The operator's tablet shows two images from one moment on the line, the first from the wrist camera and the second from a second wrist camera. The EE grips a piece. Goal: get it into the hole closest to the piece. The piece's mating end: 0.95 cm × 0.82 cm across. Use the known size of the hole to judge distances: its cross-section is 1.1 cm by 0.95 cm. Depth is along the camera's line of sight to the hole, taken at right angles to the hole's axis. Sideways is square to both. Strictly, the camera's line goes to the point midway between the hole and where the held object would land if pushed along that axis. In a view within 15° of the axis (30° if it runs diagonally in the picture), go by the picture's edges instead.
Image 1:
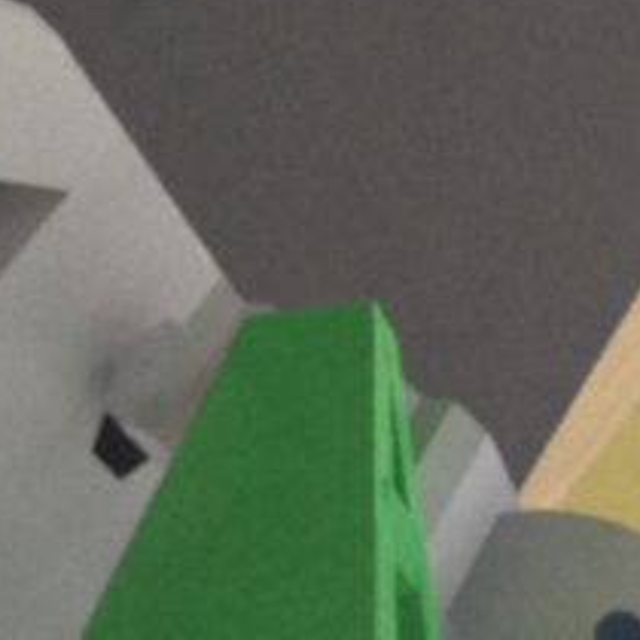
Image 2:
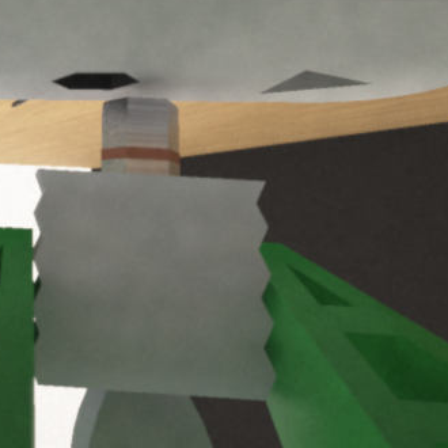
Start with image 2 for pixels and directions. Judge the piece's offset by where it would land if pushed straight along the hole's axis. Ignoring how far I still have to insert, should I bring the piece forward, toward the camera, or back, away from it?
I should bring it forward.
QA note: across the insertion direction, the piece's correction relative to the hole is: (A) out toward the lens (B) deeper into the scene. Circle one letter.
A
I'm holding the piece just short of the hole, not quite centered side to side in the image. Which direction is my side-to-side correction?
Leftward.
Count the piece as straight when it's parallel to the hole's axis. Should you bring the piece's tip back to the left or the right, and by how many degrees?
The left, 3°
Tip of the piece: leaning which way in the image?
Right
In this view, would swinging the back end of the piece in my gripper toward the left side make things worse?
Yes
